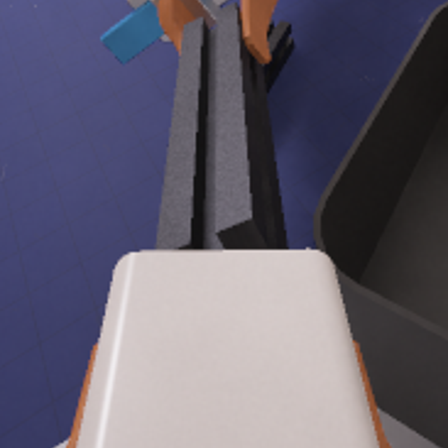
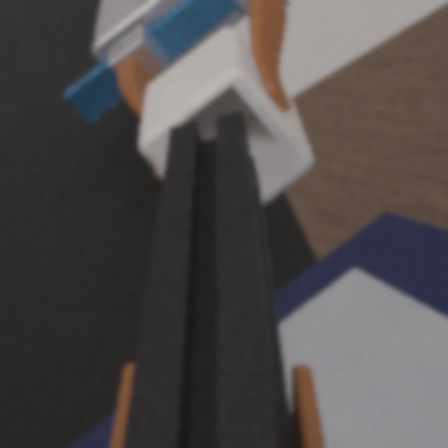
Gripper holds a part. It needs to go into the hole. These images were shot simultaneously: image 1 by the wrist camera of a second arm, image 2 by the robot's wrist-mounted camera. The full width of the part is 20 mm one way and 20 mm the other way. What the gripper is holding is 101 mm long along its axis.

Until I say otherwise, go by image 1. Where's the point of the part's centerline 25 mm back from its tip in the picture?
(224,188)

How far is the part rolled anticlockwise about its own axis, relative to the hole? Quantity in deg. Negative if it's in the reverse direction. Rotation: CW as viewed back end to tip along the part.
-24.2

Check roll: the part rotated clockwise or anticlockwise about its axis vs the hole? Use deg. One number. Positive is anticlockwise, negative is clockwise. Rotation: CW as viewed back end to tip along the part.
-24.2

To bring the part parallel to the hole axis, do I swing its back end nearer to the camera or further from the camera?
Further

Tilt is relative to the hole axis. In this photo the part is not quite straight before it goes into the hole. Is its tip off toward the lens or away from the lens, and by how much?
Away from the lens, 3.8°

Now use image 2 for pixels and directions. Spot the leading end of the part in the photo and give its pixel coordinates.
(215,154)

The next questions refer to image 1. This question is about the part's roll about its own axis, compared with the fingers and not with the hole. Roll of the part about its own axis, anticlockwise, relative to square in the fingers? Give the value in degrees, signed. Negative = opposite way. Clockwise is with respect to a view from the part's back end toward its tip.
13.5

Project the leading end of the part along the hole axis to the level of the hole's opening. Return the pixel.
(226,310)

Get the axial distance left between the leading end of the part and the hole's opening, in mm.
7.0

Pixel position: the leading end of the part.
(225,280)

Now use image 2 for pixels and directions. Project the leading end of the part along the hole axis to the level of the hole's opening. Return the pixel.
(213,141)

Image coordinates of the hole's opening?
(225,135)

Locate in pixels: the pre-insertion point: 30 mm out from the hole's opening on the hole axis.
(233,197)

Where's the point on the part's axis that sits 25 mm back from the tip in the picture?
(215,203)

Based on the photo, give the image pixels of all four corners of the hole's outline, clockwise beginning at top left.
(172,130), (232,84), (278,141), (218,186)

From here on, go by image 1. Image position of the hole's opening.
(206,315)

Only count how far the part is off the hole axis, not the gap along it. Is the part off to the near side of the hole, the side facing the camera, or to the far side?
near

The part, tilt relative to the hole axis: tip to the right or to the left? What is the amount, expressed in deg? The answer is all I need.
0.2° left

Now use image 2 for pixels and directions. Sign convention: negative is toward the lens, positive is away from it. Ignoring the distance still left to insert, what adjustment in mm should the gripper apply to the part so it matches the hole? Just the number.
-1.2
